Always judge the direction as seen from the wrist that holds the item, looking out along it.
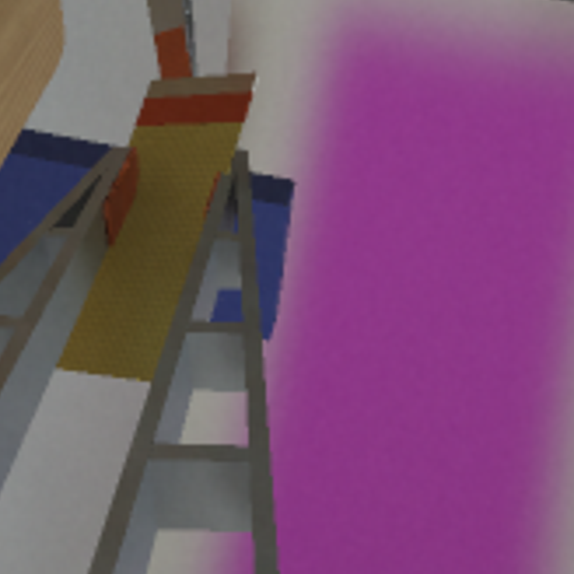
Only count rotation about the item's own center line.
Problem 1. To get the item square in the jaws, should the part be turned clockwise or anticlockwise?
Clockwise
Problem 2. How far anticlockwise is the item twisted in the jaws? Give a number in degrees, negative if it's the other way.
28.9
